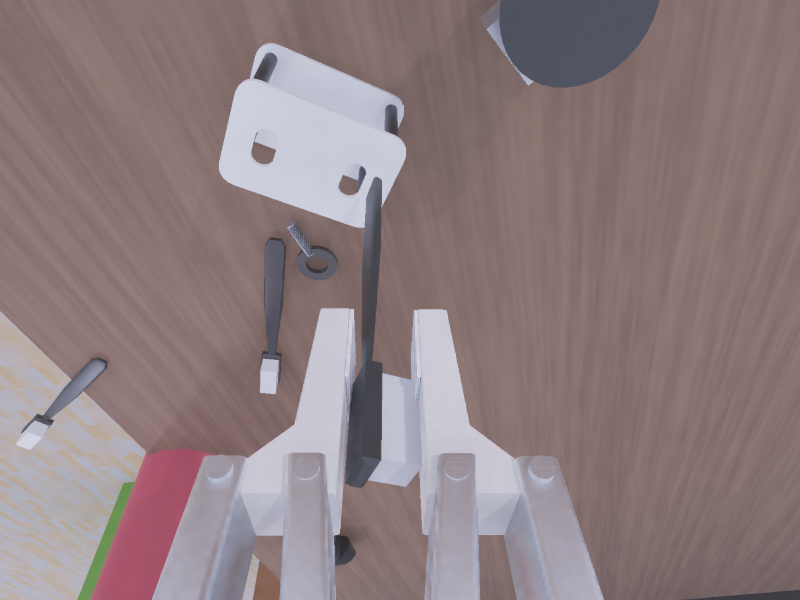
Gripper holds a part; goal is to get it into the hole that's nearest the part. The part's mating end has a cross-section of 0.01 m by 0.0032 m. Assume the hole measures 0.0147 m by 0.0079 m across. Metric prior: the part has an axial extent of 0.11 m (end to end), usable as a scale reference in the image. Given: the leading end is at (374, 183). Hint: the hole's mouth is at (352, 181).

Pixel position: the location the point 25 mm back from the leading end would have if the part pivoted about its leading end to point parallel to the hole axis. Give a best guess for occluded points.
(372, 225)

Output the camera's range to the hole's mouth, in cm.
19.6 cm

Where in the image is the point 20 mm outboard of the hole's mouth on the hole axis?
(348, 211)

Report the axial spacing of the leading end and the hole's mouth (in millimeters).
8

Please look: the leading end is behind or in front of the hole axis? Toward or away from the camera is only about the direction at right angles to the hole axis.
in front

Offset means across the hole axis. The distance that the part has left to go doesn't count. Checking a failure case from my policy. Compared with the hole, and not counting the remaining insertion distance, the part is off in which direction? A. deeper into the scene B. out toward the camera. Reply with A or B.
B

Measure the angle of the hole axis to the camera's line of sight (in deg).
31

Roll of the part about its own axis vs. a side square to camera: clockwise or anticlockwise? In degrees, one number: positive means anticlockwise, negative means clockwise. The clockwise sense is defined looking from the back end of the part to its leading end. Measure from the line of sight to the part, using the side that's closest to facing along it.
-17

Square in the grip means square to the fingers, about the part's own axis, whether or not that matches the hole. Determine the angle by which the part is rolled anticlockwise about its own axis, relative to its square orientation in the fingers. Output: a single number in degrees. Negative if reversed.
-19

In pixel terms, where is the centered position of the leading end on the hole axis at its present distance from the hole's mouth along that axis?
(350, 192)

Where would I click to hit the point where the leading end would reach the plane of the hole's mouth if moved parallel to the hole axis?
(374, 172)

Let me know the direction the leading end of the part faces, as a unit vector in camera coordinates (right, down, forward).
[-0.01, -0.68, 0.73]

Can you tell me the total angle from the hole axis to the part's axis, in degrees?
0
